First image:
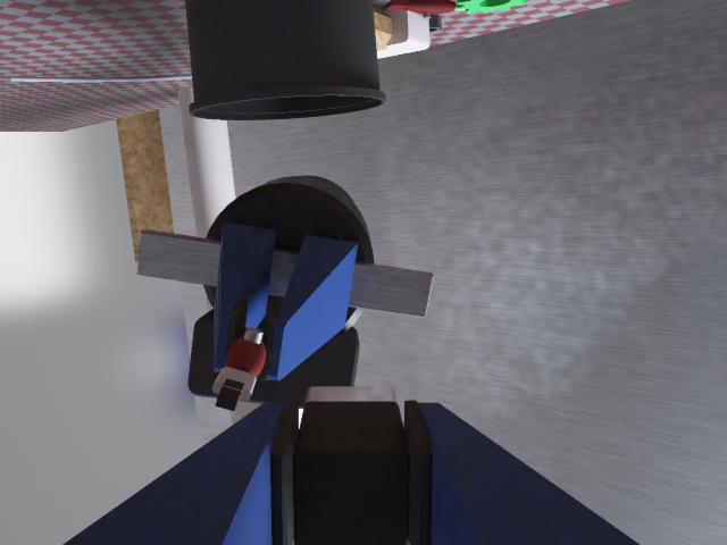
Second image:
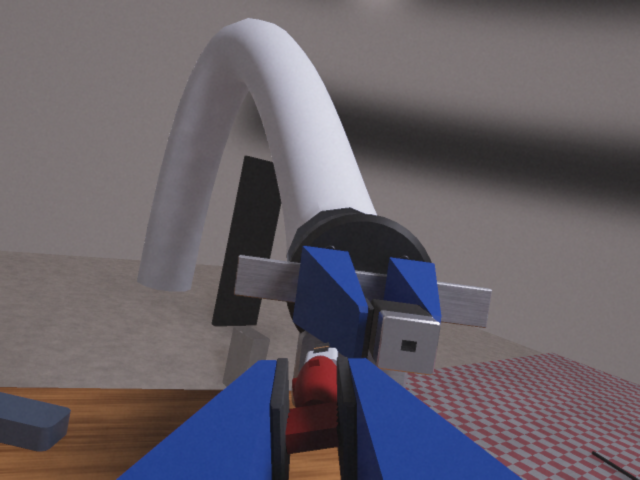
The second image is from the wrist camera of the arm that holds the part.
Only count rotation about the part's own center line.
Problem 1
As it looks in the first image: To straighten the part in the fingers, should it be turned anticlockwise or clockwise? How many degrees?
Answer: Anticlockwise, 8.5°
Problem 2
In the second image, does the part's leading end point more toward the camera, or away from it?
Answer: Away
